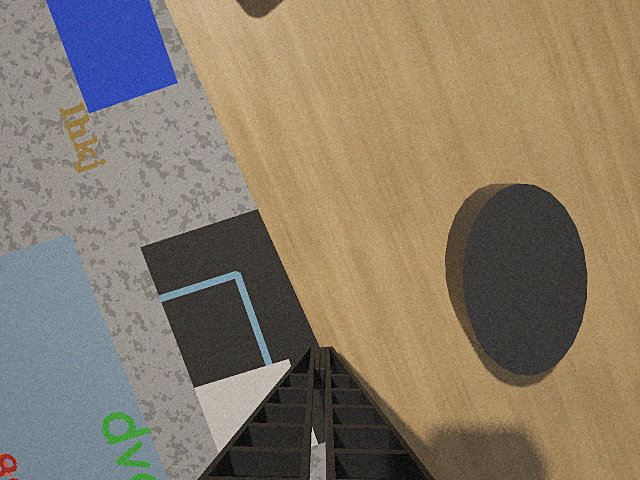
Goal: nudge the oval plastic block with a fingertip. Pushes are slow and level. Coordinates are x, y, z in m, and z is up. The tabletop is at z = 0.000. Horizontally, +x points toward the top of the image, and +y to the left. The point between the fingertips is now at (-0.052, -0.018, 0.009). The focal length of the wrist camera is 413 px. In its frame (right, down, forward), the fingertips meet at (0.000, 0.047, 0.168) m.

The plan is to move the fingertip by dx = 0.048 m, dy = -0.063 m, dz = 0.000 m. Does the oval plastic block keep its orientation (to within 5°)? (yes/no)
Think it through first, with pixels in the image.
The push goes from (320, 356) to (481, 239).
In the image, it goes mostly right.
The center of mass is at (511, 275).
The push's line passes above the center of mass.
Pushing right, above the center of mass, turns it clockwise.
Answer: no
